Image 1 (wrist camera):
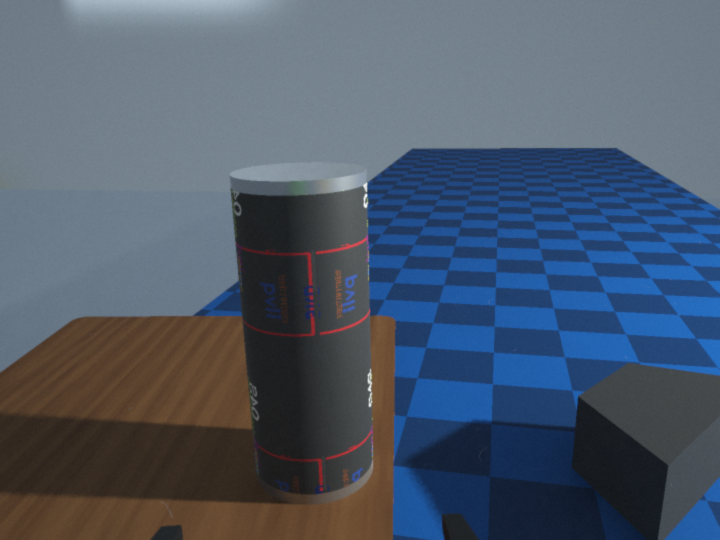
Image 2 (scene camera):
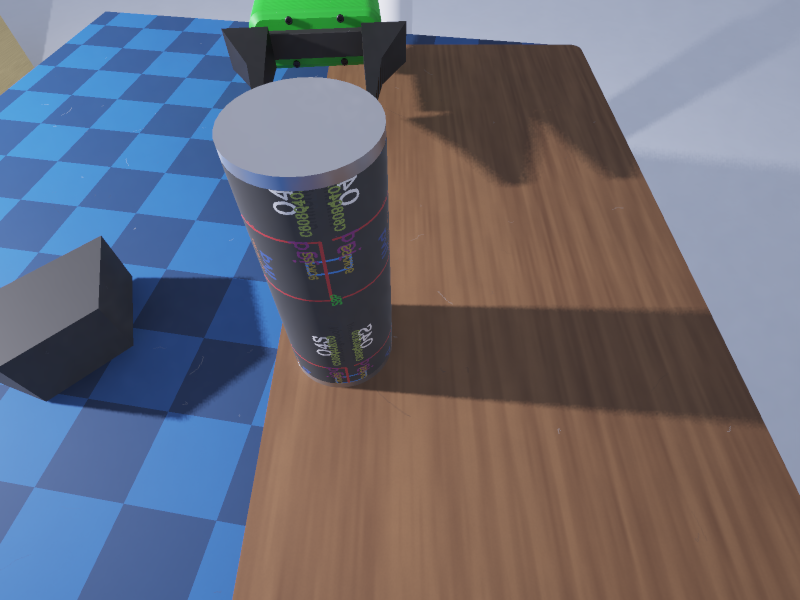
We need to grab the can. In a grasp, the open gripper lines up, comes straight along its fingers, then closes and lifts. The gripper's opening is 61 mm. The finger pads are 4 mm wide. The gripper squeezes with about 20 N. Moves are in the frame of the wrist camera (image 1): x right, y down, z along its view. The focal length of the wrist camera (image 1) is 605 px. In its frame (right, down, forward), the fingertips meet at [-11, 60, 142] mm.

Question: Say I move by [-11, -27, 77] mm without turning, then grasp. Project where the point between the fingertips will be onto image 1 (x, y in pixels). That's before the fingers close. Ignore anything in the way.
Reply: [298, 360]

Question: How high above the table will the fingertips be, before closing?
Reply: 71 mm

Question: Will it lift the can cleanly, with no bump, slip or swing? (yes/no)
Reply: no

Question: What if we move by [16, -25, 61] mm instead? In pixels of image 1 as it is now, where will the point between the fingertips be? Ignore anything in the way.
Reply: [375, 375]

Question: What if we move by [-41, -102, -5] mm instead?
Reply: [131, 83]

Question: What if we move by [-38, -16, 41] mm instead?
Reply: [197, 413]
